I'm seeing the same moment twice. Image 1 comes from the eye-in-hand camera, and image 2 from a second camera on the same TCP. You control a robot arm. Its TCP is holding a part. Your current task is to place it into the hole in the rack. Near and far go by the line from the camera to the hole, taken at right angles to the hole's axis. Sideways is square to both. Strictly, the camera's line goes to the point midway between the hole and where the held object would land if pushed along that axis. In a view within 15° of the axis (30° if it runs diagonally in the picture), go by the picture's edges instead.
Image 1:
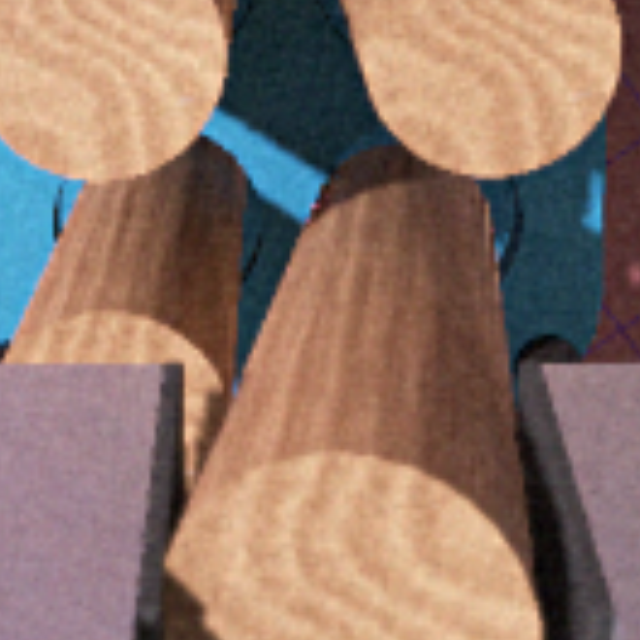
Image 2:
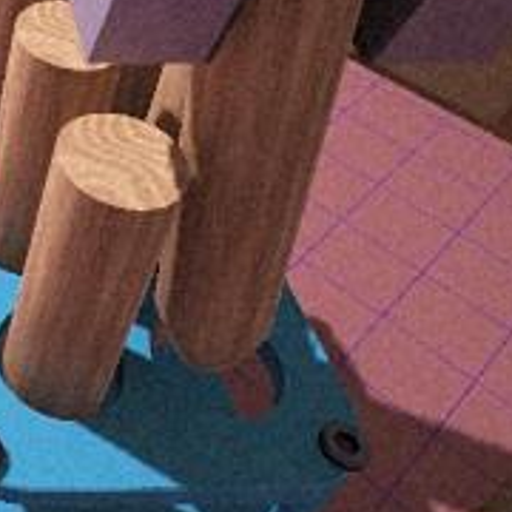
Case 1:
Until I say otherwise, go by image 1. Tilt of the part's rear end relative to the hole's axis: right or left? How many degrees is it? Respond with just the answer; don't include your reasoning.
left, 6°
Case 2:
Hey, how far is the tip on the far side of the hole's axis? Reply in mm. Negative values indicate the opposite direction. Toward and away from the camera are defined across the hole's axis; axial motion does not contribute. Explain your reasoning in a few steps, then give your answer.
Image 1: tip at (404, 209), hole at (418, 222)
Image 2: tip at (204, 345), hole at (215, 356)
Let g be the gap along the axis, d the offset away from image 1's camera, and s the offset to the right in image 1
s ≈ -0.9 mm
In image 1 it looks -1.7 mm out along the axis: 0.3 g + 0.95 d + 0.01 s = -1.7
In image 2 it looks 0.7 mm out along the axis: 0.62 g - 0.4 d + 0.68 s = 0.7
Solving: g = 0.8 mm, d = -2.0 mm
So: -2.0
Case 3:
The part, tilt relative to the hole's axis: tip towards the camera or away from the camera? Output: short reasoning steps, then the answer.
Tip at (404, 209)
50 mm back along its center line: (380, 376)
If it were straight, that would be at (472, 421)
The difference has a component of 67.5 px towards the camera
At about 14.25 px/mm, that's 67.5 / 14.25 = 4.7 mm
Its rear end leans asin(4.7 / 50) = 5° that way, so its tip points away from the camera
So: away
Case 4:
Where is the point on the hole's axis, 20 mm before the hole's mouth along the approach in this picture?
(441, 289)
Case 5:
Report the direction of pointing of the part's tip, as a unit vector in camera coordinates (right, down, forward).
[0.12, -0.08, 0.99]
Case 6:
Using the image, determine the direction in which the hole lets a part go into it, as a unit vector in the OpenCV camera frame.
[0.00, -0.14, 0.99]
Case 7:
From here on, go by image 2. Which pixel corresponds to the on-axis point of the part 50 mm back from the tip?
(252, 120)
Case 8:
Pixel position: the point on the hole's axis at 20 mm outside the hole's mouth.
(252, 284)
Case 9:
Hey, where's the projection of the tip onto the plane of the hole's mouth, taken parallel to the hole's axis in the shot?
(202, 347)
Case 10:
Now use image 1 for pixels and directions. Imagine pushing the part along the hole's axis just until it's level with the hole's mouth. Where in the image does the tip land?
(403, 207)
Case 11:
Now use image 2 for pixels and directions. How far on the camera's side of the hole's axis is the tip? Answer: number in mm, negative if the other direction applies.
-0.3
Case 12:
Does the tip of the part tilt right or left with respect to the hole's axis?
right
